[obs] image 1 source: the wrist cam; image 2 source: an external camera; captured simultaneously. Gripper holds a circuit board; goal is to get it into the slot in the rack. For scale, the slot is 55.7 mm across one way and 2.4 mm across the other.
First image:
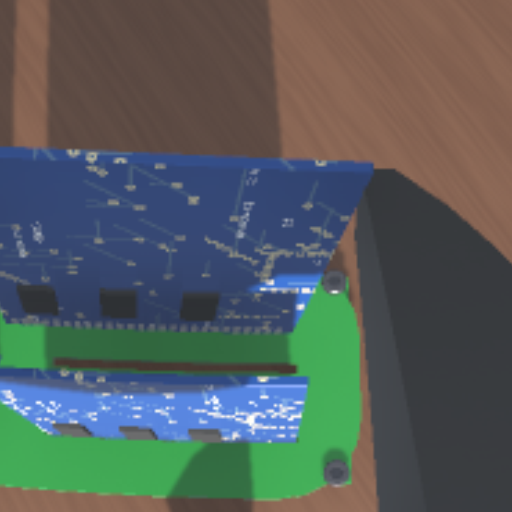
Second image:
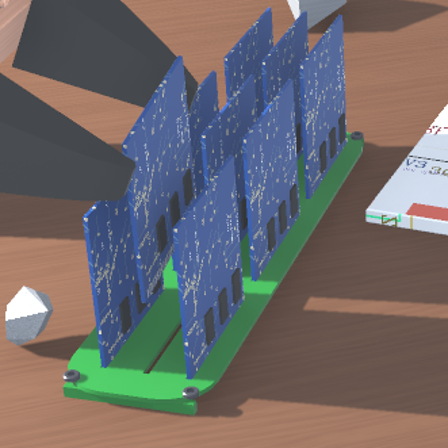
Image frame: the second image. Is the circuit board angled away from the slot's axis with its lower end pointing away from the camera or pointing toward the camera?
Away

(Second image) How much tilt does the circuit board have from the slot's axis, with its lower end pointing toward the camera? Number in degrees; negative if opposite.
-8
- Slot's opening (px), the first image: (173, 366)
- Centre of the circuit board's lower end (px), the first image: (148, 326)
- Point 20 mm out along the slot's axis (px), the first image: (163, 344)
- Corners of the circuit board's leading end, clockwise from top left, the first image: (10, 316), (287, 326), (287, 334), (9, 324)
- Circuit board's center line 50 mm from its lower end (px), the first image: (153, 215)
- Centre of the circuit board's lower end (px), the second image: (170, 254)
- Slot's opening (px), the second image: (175, 331)
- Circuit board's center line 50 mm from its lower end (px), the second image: (157, 139)
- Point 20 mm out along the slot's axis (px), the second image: (170, 284)
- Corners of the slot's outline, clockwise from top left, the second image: (199, 292), (205, 292), (148, 373), (142, 373)
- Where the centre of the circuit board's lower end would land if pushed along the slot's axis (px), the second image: (177, 329)
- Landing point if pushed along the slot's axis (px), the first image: (166, 364)
